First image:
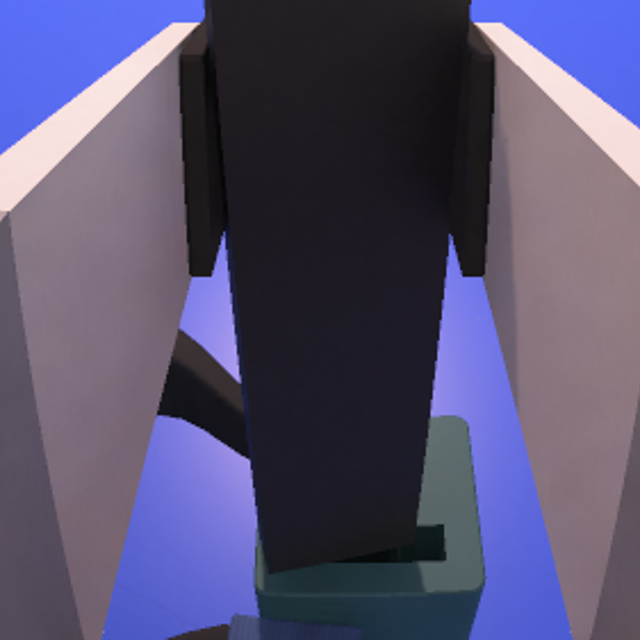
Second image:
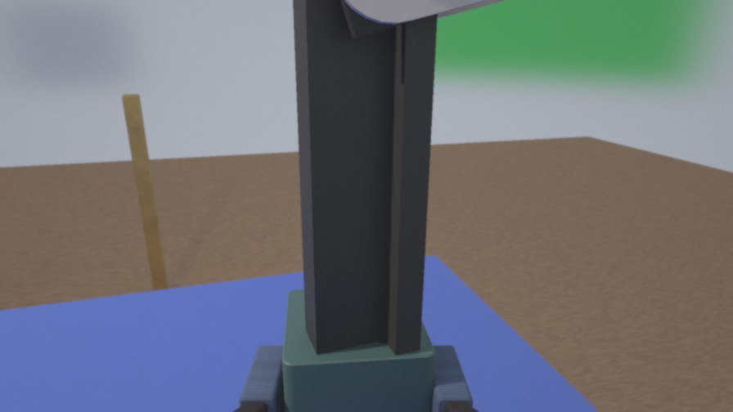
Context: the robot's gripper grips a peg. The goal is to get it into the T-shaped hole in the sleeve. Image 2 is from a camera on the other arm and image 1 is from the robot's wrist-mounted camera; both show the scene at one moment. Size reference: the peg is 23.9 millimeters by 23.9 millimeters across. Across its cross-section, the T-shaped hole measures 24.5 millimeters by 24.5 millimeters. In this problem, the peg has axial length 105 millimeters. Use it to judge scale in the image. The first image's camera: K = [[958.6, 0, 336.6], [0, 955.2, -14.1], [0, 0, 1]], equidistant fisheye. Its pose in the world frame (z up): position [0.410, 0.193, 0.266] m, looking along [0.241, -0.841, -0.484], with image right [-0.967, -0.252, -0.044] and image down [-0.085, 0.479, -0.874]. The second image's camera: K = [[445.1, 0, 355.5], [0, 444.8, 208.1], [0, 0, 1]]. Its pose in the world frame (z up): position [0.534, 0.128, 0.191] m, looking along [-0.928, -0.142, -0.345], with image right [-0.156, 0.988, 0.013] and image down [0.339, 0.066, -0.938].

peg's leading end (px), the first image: [324, 500]
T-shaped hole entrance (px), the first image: [368, 500]
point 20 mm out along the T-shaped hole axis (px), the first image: [371, 436]
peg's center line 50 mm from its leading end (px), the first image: [320, 307]
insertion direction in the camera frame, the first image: [0.00, 0.88, 0.48]
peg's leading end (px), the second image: [356, 332]
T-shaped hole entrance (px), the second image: [353, 317]
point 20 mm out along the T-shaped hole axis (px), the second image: [353, 249]
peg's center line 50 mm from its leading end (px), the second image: [356, 137]
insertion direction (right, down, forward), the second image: [0.00, 0.95, 0.30]
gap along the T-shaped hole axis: 0.1 mm
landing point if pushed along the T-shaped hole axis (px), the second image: [356, 333]
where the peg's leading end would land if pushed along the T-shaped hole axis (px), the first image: [324, 501]
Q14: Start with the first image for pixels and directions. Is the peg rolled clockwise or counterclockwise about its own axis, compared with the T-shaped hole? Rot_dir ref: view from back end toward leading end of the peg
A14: counterclockwise
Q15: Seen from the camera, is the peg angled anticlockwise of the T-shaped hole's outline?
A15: Yes
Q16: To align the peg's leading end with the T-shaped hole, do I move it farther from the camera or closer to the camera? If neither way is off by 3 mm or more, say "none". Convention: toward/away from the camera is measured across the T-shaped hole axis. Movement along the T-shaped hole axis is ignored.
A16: none
